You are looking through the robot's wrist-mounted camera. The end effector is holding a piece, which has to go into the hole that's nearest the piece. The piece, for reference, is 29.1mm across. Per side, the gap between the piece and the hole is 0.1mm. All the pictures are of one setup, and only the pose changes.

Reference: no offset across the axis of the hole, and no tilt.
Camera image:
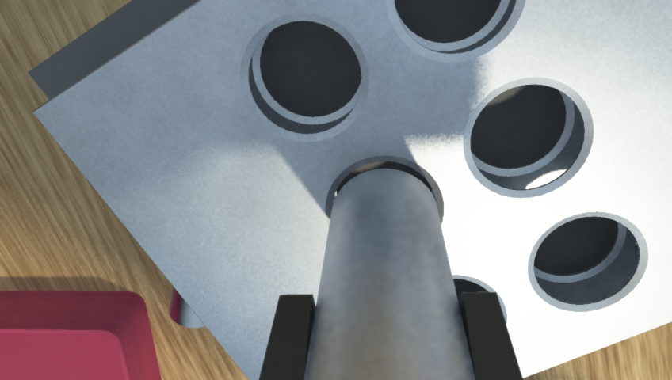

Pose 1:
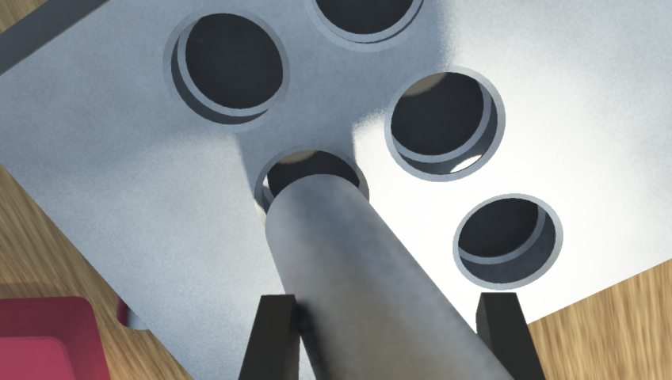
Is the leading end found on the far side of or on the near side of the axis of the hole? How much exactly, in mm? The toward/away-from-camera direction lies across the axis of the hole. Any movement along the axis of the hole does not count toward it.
2.5 mm to the far side
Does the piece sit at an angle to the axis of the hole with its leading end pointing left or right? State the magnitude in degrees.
15° left
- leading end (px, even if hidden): [316, 221]
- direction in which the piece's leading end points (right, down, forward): [-0.27, -0.38, 0.89]

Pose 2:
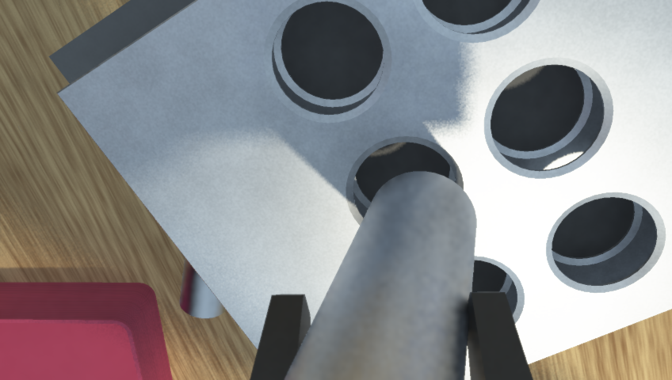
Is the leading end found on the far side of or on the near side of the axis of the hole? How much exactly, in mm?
5.2 mm to the far side
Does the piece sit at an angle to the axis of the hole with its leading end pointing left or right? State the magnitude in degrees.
11° right
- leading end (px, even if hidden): [422, 218]
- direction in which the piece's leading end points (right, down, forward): [0.25, -0.39, 0.89]

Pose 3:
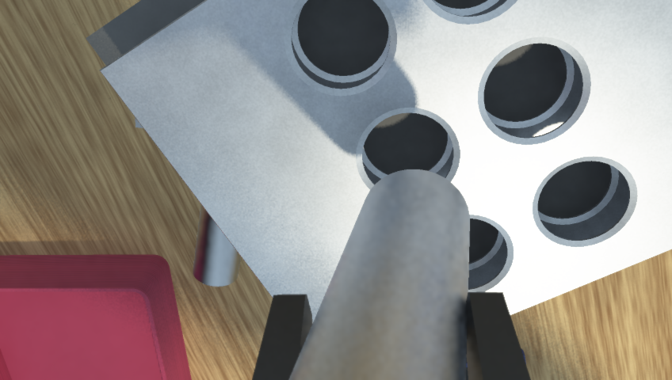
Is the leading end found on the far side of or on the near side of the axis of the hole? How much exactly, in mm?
4.6 mm to the far side
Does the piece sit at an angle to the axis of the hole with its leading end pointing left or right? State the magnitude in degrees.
9° right
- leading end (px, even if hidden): [415, 216]
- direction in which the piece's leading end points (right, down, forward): [0.22, -0.41, 0.89]

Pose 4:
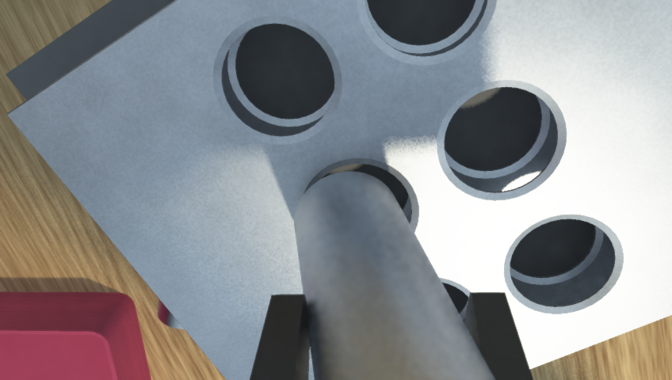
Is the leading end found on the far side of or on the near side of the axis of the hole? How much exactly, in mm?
0.5 mm to the far side
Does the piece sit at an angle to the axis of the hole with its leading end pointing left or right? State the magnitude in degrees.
11° left
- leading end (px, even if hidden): [346, 218]
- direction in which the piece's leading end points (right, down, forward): [-0.13, -0.39, 0.91]

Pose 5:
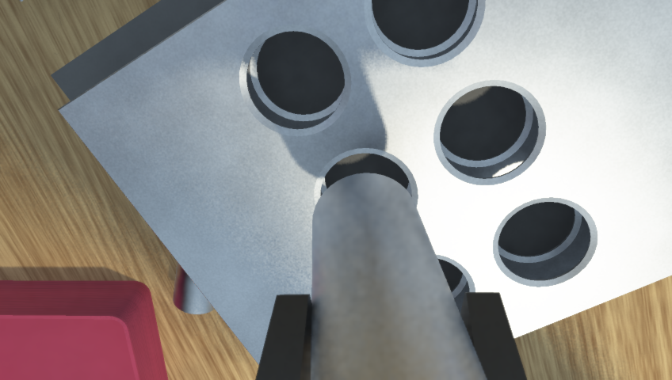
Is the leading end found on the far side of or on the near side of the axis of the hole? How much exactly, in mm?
4.1 mm to the near side
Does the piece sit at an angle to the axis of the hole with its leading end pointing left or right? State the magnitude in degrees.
6° left
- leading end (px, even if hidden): [364, 219]
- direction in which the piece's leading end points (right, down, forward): [-0.04, -0.38, 0.92]

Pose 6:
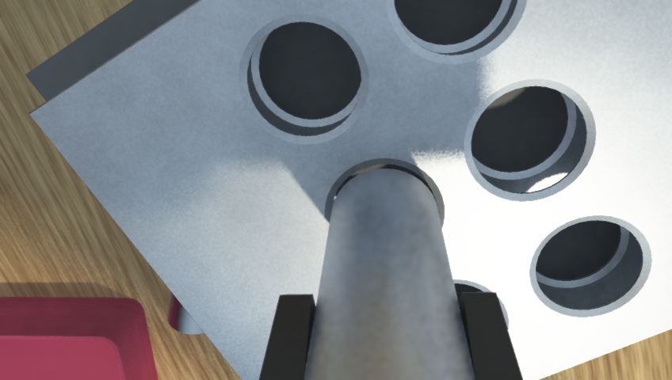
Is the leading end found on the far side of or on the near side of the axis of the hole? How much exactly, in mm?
0.0 mm
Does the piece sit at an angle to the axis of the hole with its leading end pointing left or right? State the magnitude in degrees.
0°
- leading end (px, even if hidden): [384, 215]
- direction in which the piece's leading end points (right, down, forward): [0.06, -0.41, 0.91]

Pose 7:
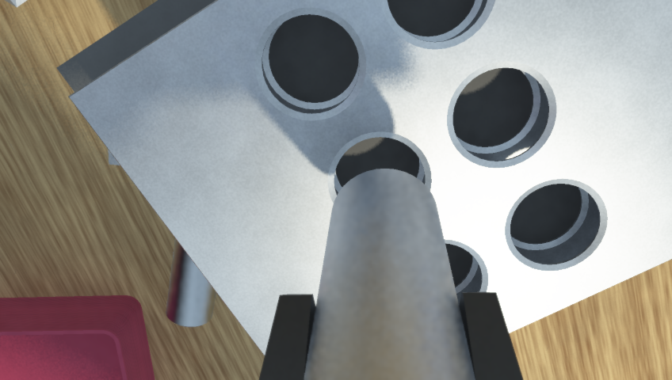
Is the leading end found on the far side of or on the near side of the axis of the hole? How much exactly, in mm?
0.0 mm
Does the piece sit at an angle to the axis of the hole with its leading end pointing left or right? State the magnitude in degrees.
3° right
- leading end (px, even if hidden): [384, 215]
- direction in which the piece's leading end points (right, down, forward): [0.06, -0.41, 0.91]
